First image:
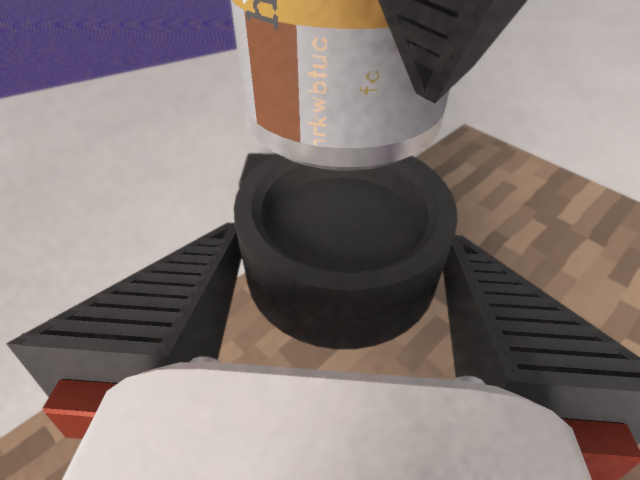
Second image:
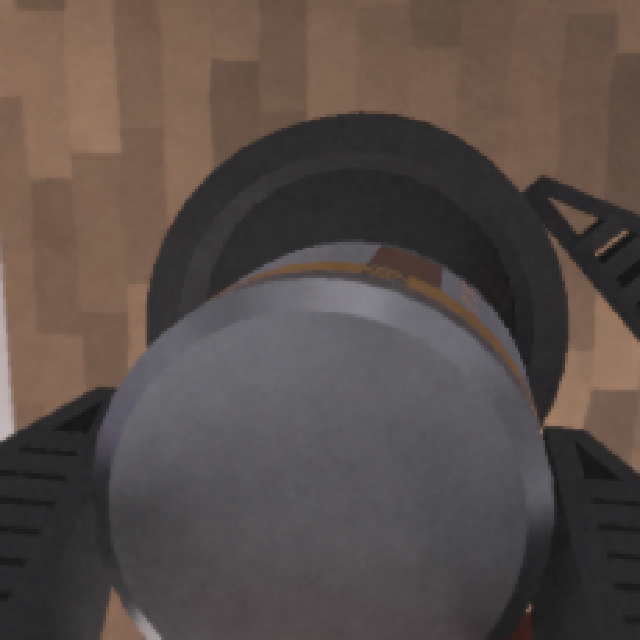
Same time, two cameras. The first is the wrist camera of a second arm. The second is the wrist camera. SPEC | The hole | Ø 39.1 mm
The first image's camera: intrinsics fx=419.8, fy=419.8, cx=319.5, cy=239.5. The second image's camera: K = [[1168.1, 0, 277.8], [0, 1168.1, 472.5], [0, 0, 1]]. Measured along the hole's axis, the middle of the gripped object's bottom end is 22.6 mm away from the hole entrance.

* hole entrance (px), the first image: (344, 200)
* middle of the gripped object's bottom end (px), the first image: (343, 122)
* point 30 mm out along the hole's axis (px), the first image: (352, 74)
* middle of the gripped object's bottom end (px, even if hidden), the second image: (354, 412)
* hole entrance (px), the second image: (352, 336)
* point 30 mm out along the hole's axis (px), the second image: (335, 396)
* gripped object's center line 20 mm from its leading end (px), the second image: (334, 464)
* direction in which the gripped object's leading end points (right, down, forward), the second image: [0.15, -0.27, 0.95]
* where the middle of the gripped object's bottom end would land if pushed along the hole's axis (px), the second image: (365, 364)
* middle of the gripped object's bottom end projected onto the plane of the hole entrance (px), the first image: (338, 211)
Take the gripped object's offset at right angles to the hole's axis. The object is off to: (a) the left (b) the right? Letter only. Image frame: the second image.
b
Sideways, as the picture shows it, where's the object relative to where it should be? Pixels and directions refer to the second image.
Too far right
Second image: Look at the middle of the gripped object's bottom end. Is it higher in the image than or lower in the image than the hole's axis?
lower
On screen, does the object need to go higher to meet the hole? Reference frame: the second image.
Yes
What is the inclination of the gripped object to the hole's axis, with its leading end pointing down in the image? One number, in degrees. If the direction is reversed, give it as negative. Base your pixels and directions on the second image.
1.9
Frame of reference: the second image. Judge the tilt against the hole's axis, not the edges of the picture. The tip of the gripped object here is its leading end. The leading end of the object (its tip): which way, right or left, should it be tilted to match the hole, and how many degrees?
Left, 1.9°
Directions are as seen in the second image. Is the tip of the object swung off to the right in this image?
Yes.
